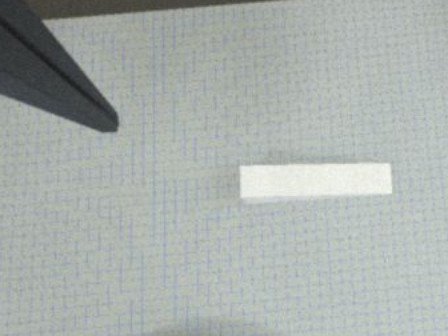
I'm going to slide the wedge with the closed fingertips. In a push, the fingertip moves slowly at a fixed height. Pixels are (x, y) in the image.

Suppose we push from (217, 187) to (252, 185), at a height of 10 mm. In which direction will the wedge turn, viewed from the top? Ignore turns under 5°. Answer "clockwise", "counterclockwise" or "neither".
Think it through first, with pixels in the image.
In the image, it goes mostly right.
The center of mass is at (300, 182).
The push's line passes through the center of mass.
Pushing right, through the center of mass, slides it with almost no turn.
Answer: neither
